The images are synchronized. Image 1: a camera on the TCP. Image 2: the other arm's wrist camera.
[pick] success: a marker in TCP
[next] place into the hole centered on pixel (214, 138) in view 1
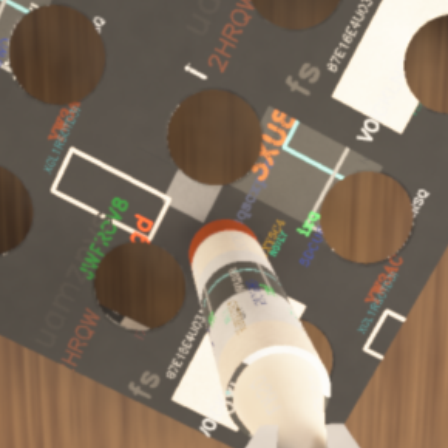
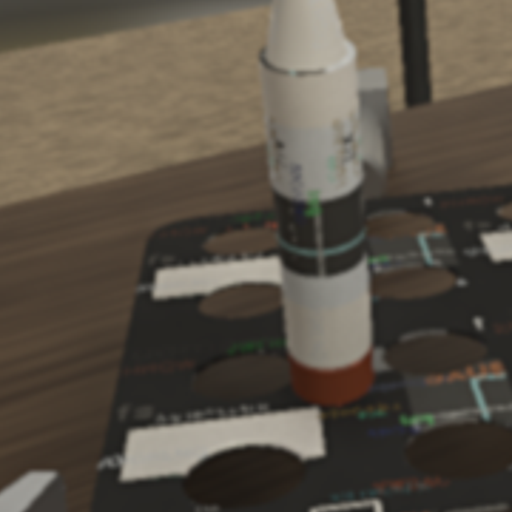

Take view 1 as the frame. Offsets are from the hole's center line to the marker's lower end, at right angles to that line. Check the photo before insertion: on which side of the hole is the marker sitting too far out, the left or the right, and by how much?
The right, 2 mm
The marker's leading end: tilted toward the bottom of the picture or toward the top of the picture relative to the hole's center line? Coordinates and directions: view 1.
up
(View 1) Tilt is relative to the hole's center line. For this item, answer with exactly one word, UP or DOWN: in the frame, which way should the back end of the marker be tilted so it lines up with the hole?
UP
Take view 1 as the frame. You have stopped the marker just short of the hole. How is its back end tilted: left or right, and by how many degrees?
Right, 11°
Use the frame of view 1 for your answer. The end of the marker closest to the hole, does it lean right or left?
It leans left.
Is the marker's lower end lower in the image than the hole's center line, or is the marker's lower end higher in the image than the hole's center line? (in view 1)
lower
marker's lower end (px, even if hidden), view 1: (223, 252)
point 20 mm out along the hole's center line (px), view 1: (205, 146)
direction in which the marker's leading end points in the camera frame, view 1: [-0.19, -0.30, 0.93]
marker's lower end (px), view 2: (333, 381)
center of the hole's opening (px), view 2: (434, 350)
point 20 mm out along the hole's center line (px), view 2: (428, 267)
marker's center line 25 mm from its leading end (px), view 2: (325, 284)
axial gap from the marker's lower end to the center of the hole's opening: 3 mm
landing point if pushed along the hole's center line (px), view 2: (334, 393)
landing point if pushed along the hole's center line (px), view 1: (224, 249)
